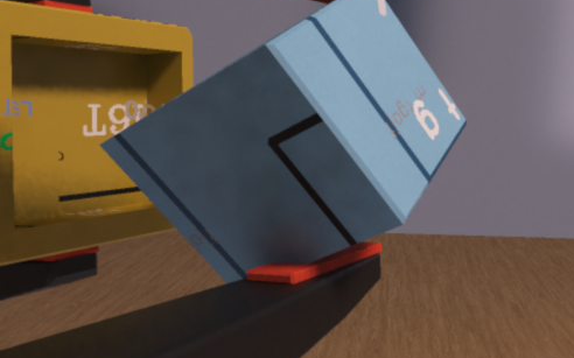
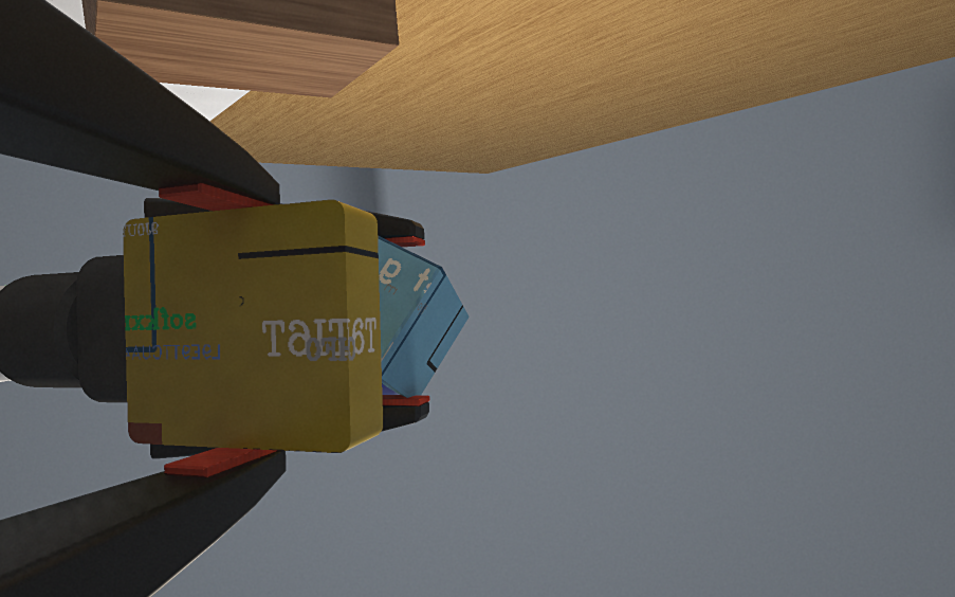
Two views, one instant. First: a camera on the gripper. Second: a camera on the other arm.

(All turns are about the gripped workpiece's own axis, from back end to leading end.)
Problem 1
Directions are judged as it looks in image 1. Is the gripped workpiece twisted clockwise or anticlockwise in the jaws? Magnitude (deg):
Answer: 29° anticlockwise

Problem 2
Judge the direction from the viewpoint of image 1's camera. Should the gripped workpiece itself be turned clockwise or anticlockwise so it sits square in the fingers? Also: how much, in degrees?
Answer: 29° clockwise

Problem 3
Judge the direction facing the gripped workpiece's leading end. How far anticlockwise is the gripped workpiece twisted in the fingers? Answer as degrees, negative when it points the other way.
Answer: -29

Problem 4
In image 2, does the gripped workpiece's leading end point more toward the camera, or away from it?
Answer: toward
